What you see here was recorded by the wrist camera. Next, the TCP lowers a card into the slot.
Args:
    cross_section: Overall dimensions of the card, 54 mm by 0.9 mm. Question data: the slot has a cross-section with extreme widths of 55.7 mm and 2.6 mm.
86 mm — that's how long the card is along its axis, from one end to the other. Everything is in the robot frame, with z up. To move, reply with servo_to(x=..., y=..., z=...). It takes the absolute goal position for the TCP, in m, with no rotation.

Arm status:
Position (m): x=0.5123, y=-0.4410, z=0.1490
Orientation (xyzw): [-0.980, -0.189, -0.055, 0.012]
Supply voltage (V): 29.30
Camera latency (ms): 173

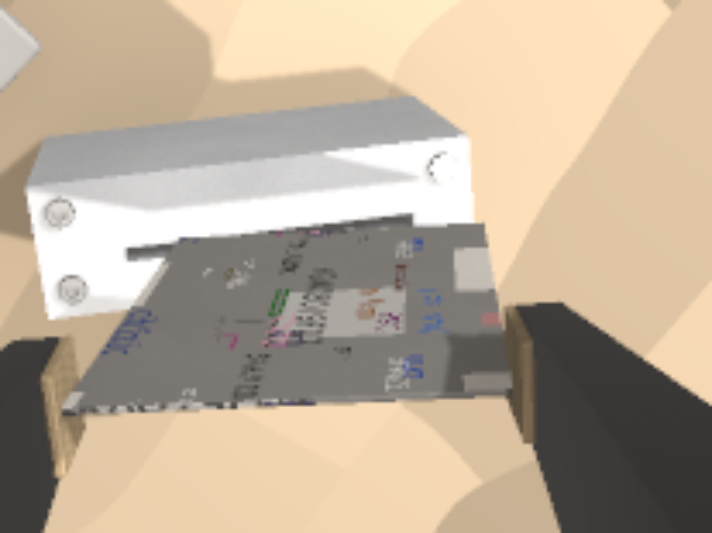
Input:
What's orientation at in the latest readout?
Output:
[-0.980, -0.189, -0.055, 0.012]
